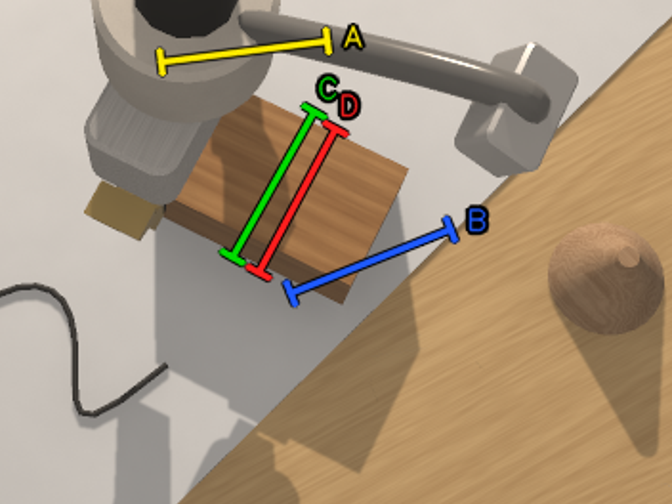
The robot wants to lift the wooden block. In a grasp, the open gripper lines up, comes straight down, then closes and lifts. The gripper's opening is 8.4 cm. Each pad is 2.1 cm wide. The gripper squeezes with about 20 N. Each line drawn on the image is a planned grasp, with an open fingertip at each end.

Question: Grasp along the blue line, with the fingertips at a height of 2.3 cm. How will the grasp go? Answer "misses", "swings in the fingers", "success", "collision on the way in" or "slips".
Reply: slips
